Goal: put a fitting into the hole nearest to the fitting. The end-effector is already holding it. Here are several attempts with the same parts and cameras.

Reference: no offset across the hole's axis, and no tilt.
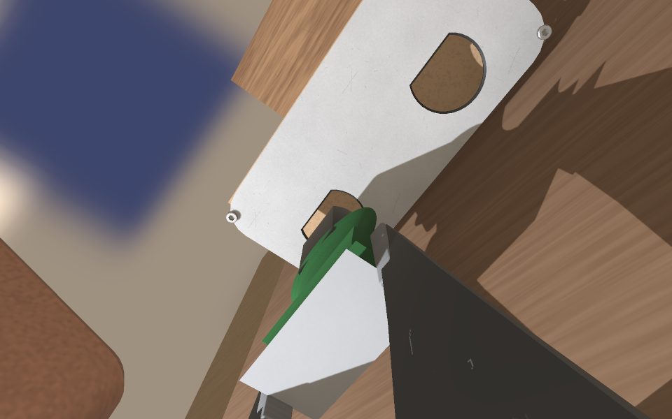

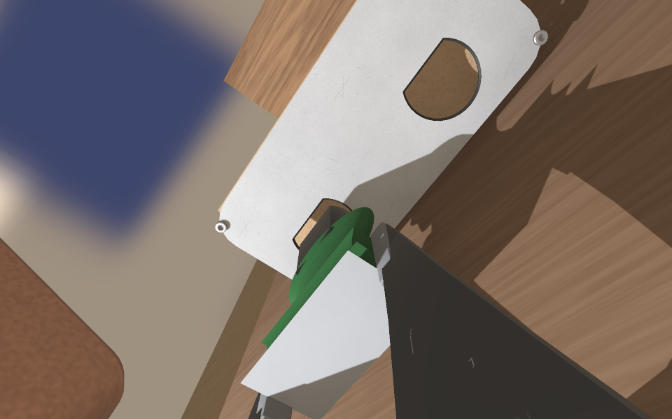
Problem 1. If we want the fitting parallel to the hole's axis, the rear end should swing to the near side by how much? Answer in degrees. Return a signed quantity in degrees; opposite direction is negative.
0

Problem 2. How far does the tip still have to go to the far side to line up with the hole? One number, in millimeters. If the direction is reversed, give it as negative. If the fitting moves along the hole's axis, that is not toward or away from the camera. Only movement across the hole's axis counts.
3

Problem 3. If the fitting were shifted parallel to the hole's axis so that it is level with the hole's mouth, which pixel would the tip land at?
[329, 226]

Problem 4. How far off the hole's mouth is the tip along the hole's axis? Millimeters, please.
10 mm

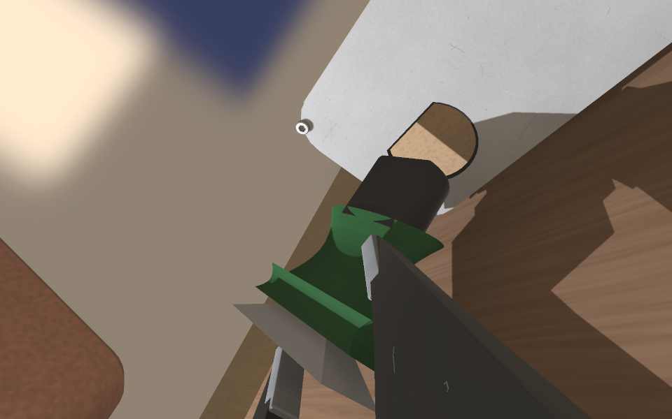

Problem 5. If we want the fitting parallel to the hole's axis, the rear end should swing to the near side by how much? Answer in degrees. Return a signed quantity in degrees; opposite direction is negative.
29

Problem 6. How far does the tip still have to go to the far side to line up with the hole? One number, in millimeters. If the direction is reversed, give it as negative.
-7

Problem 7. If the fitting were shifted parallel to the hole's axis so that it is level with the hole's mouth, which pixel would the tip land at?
[417, 157]

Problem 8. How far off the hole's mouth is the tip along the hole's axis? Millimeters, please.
11 mm

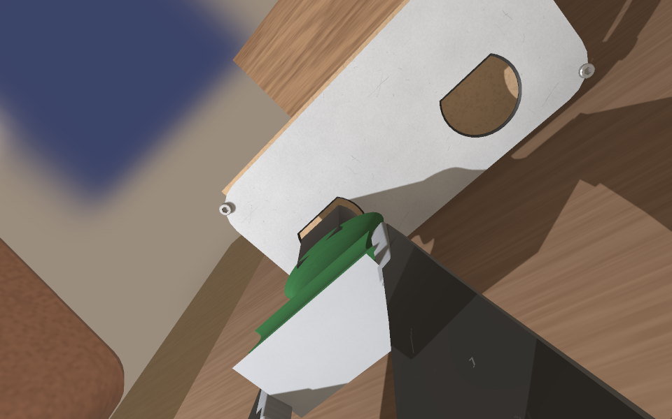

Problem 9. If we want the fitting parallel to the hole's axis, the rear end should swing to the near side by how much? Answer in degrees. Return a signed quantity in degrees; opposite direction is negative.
0

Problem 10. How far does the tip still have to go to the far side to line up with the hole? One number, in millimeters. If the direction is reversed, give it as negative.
0

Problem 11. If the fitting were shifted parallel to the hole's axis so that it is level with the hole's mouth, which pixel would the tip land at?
[332, 230]

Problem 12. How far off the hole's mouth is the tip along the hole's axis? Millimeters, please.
2 mm

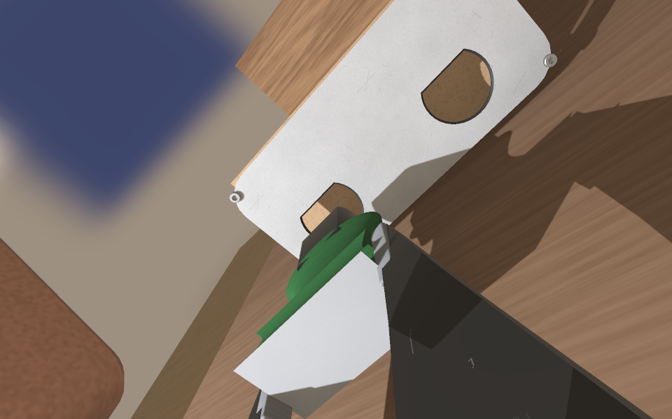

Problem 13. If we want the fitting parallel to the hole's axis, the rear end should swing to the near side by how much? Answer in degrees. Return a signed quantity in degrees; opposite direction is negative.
0

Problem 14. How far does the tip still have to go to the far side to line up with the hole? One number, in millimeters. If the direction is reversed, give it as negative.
-1

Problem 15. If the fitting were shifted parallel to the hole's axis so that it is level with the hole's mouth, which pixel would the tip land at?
[333, 214]

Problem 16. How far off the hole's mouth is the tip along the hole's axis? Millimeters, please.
26 mm

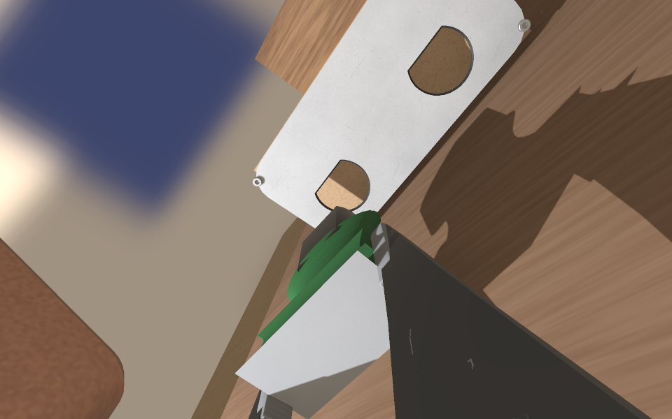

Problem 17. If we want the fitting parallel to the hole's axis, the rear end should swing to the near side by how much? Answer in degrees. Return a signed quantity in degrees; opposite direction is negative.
-3

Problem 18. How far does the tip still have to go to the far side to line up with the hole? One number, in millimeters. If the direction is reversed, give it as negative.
-2

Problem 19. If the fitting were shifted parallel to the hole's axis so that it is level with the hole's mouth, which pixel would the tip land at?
[339, 190]

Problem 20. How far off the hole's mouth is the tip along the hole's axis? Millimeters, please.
60 mm

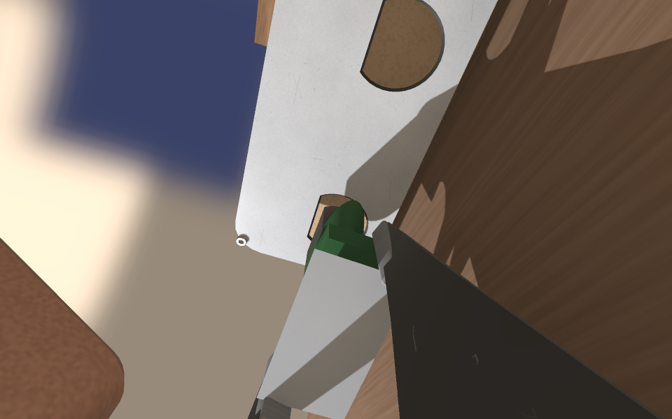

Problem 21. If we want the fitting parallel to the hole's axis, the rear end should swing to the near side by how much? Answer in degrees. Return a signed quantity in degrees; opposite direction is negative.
-14

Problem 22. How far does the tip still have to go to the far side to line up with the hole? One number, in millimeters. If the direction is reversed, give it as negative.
2

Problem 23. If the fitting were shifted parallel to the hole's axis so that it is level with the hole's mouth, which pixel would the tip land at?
[335, 219]

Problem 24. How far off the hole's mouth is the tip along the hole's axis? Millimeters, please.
13 mm
